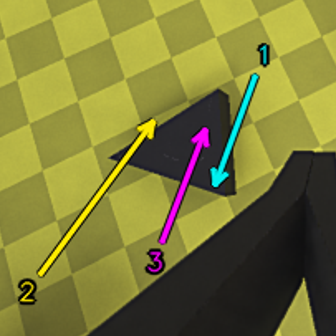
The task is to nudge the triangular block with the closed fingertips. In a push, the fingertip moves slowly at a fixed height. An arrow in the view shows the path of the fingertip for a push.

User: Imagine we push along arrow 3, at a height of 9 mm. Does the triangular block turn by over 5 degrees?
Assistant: Yes
